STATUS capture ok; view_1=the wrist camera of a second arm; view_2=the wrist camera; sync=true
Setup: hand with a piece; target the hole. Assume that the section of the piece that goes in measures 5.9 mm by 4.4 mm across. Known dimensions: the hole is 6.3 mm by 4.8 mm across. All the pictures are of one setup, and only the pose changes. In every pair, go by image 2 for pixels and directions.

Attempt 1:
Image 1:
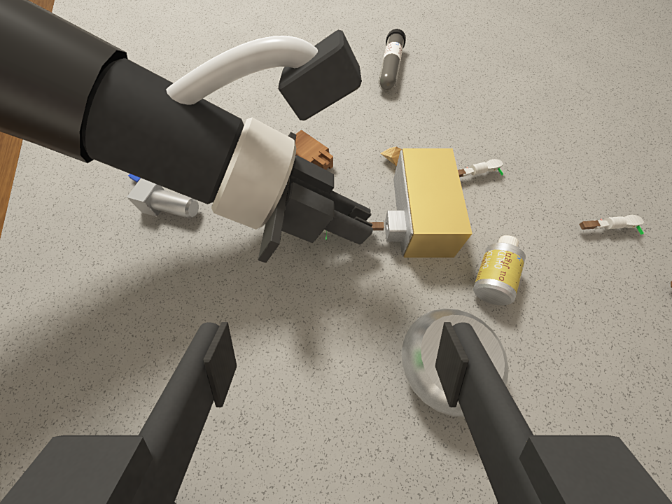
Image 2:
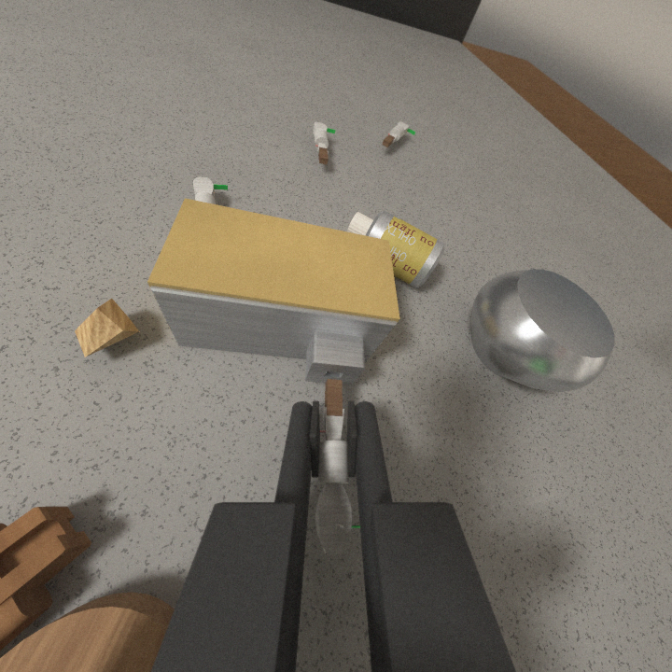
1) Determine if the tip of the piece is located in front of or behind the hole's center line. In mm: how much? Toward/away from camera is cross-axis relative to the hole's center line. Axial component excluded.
Behind, 0.1 mm
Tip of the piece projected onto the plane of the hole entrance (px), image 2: (333, 374)
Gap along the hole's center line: 2.8 mm

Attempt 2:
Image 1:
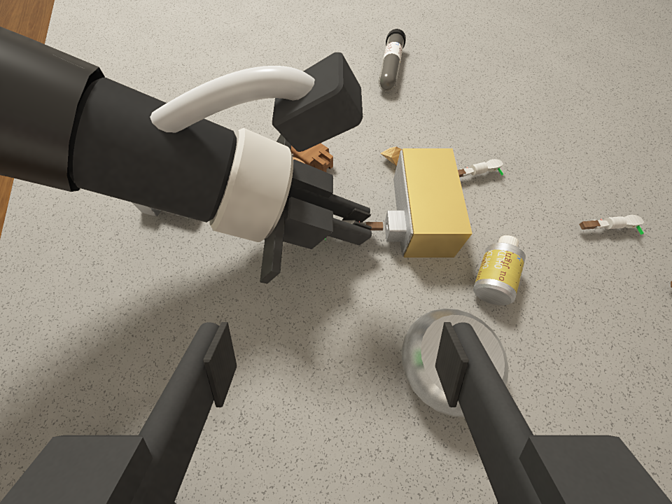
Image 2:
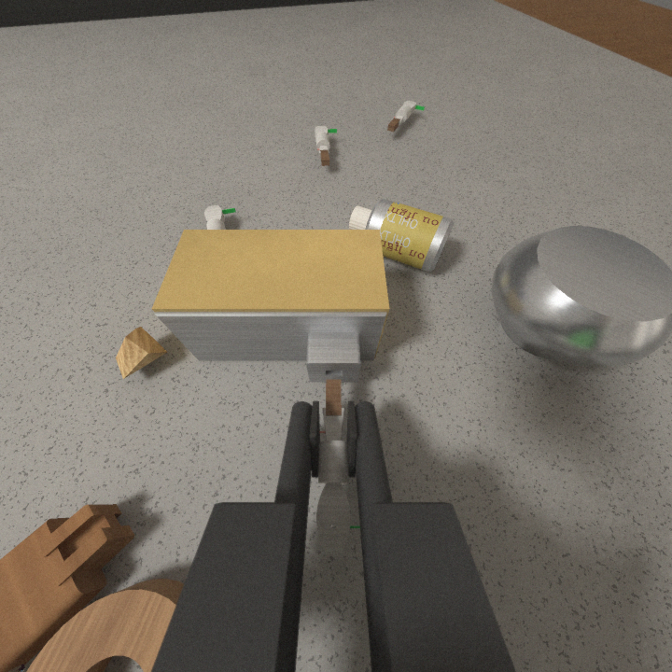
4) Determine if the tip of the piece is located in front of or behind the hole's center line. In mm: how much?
0.0 mm
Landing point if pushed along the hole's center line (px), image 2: (333, 373)
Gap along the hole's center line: 3.5 mm

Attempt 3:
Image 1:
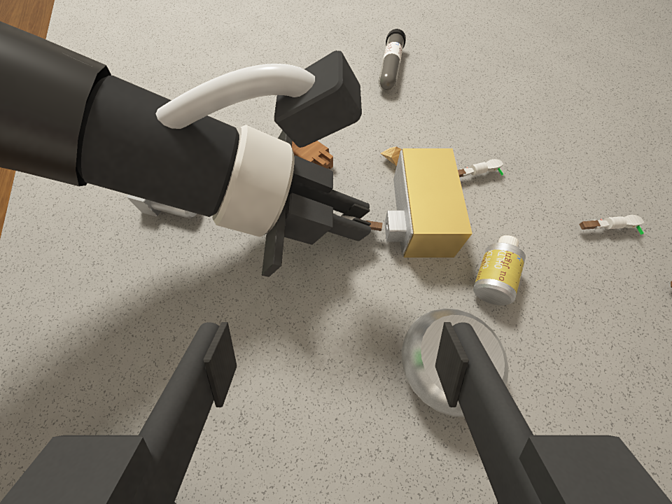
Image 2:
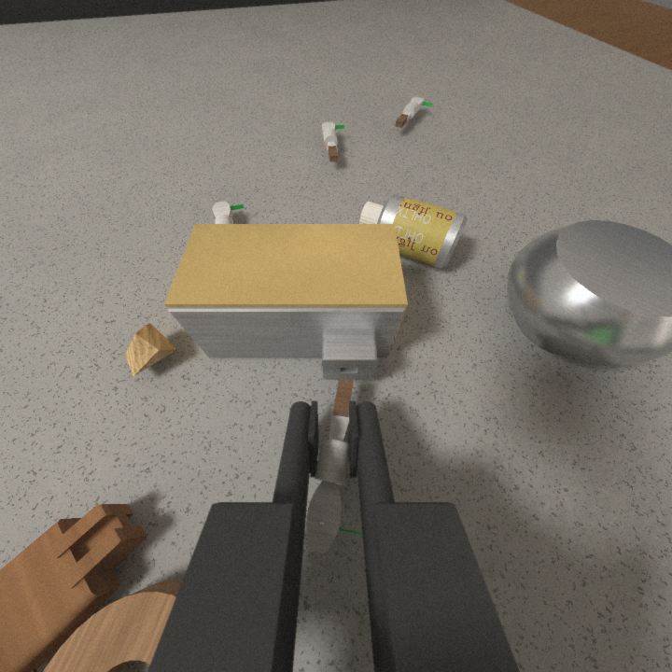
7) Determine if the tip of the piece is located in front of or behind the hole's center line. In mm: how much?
Behind, 2.7 mm
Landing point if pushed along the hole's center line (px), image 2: (345, 373)
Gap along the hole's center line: 3.8 mm

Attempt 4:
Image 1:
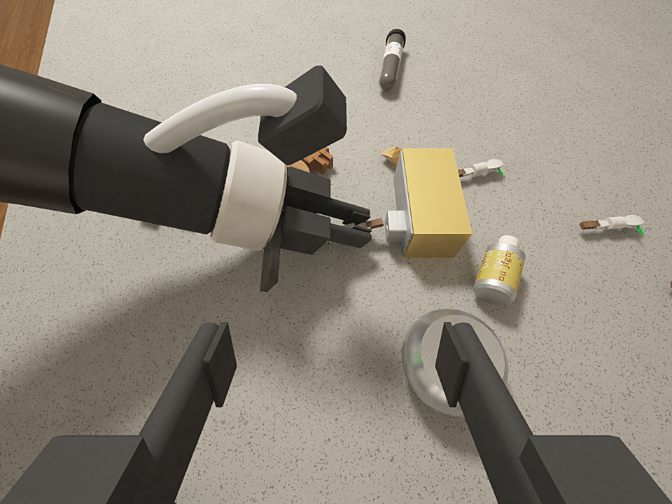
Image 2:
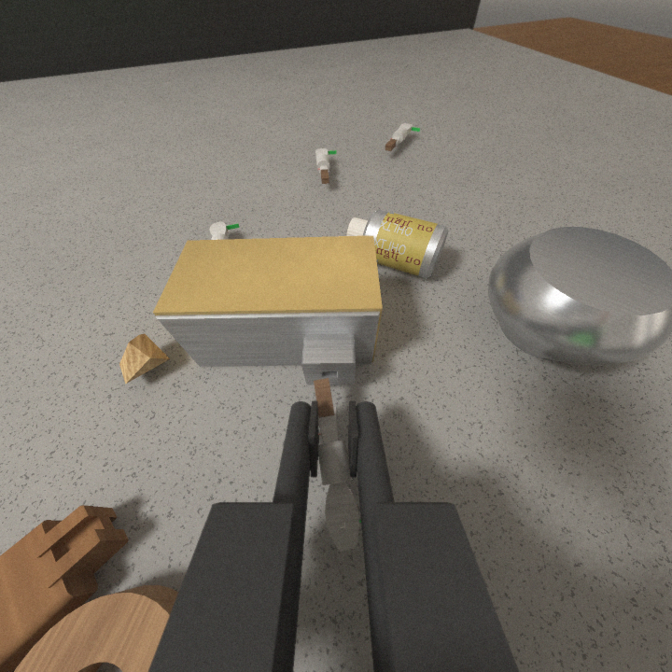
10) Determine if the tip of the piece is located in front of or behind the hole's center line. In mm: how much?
In front, 2.0 mm
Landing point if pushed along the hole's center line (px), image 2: (321, 372)
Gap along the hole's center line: 3.7 mm

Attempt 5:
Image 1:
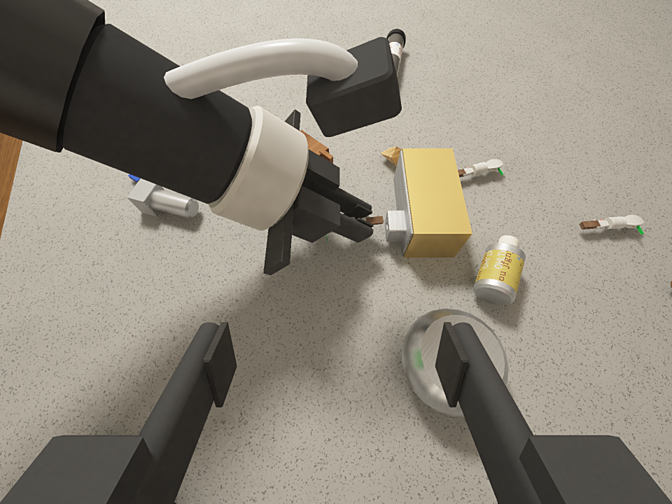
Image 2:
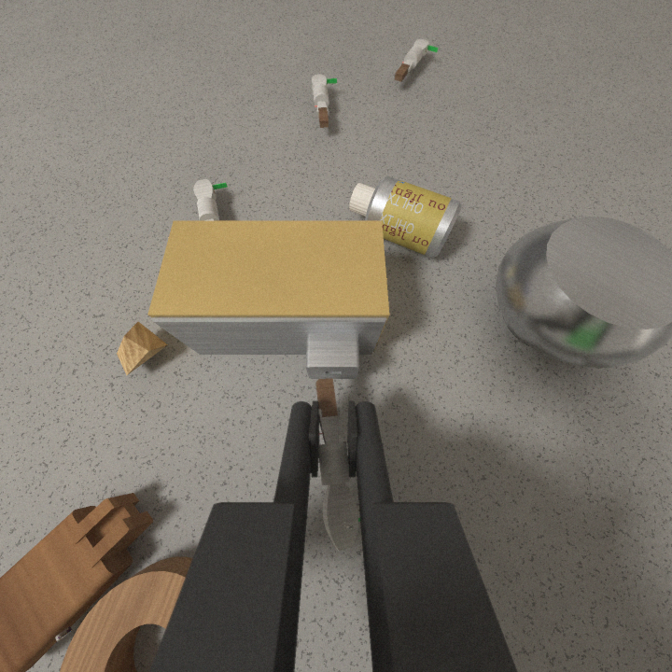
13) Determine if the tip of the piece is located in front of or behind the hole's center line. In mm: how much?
In front, 4.9 mm
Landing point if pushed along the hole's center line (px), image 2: (324, 370)
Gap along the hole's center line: 4.0 mm

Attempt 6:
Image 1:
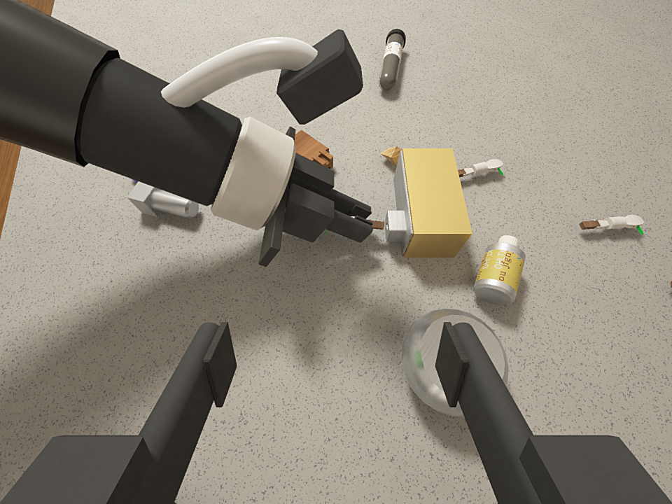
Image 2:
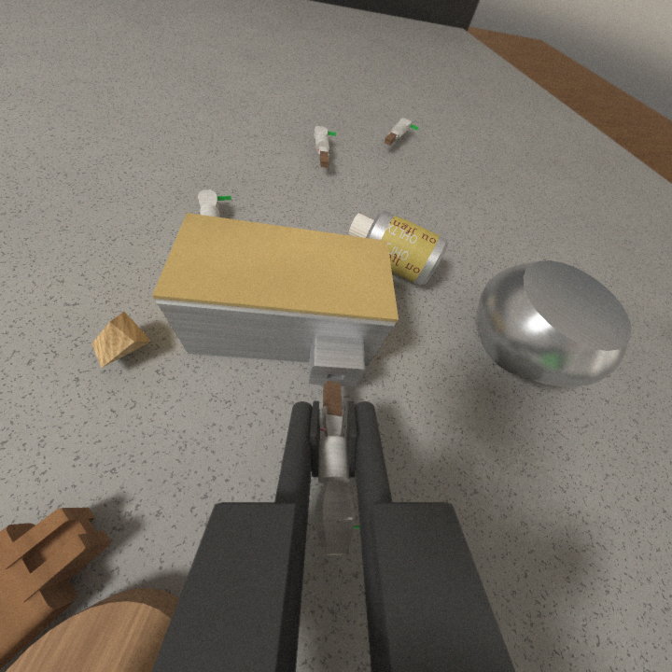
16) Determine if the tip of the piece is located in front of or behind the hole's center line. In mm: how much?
Behind, 0.9 mm
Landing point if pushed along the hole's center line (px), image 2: (331, 378)
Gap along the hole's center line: 2.8 mm
